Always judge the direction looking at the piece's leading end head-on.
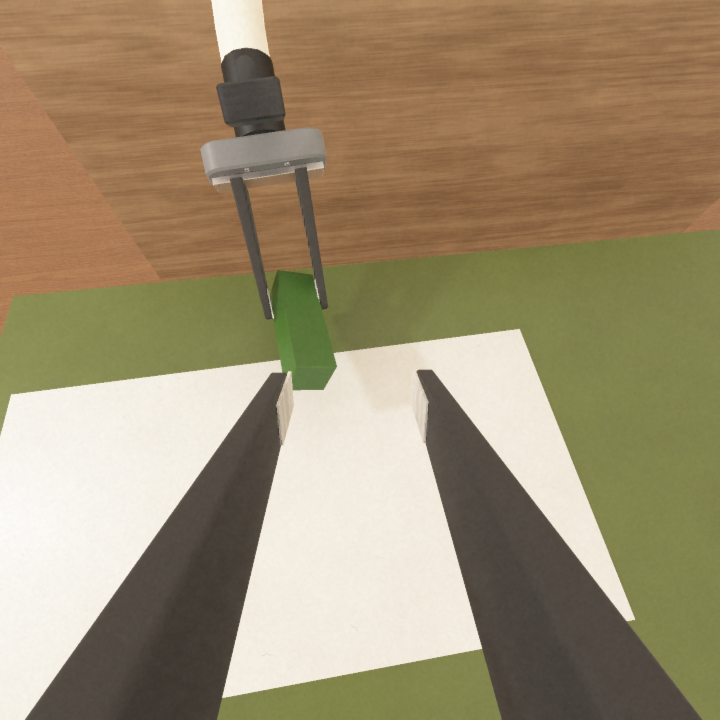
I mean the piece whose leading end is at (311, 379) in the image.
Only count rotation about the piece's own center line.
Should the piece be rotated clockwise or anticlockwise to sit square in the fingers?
Anticlockwise
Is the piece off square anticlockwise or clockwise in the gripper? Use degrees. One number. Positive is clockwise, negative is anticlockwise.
24
